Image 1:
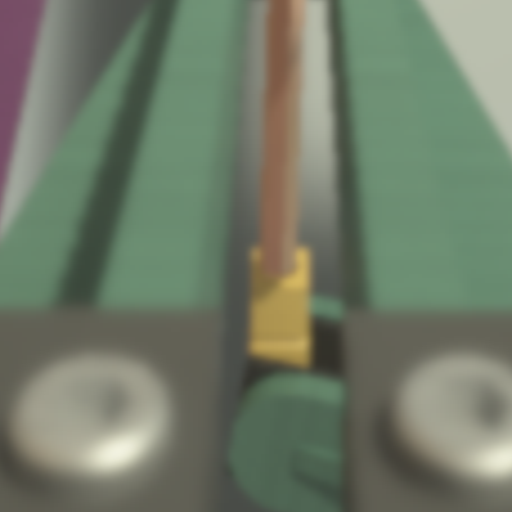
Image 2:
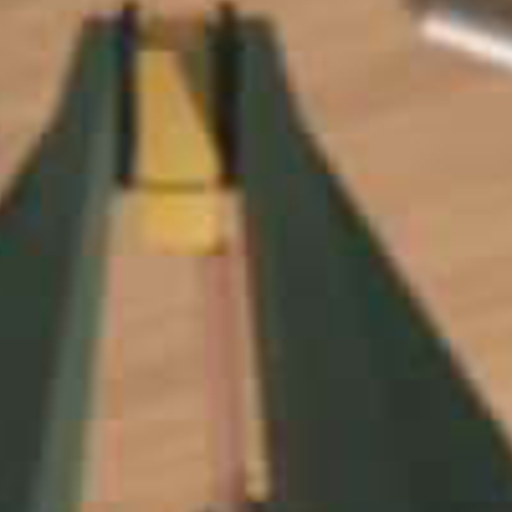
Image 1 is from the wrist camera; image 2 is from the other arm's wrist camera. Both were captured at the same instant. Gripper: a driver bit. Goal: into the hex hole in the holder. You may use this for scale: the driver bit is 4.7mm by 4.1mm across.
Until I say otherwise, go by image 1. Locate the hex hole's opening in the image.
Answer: [280, 267]
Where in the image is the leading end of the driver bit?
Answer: [277, 267]
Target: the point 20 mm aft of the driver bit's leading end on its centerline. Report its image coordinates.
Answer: [282, 117]
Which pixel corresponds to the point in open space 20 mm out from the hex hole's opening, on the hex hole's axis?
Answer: [282, 117]
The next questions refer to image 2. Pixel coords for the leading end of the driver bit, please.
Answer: [216, 249]
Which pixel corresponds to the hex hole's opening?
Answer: [178, 228]
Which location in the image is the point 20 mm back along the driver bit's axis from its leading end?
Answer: [224, 405]
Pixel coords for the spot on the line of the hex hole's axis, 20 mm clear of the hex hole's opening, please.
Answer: [179, 383]
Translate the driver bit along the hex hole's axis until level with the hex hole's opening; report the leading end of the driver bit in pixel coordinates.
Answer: [216, 228]
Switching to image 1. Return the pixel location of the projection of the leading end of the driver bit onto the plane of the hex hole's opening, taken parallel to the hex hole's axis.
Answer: [276, 288]
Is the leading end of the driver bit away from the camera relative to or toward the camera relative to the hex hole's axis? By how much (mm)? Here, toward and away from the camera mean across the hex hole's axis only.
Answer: 4.1 mm toward
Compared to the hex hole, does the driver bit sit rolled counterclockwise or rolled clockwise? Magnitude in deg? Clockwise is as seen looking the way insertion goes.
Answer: Hard to tell from this view: somewhere between 0° and 29° counterclockwise. I'd look again from closer, or from another side.
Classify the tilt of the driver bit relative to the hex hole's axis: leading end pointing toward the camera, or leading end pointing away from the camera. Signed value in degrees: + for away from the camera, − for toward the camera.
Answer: +3
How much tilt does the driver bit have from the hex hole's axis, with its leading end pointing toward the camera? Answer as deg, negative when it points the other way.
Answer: -3
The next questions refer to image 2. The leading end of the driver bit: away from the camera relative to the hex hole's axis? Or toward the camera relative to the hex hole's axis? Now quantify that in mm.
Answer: 0.0 mm
